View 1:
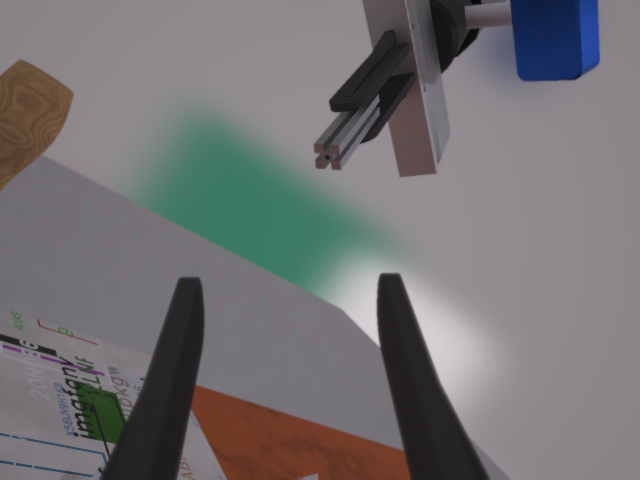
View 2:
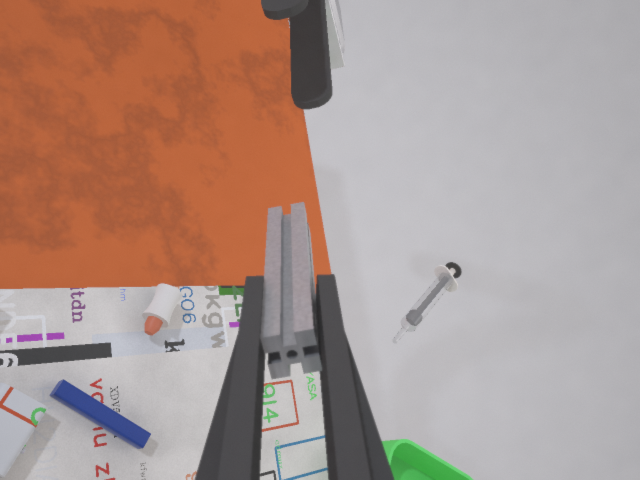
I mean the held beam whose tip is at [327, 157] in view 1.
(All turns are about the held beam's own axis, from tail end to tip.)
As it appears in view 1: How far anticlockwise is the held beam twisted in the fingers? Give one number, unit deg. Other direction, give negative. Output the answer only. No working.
-10

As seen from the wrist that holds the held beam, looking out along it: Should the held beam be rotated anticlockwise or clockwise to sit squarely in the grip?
clockwise
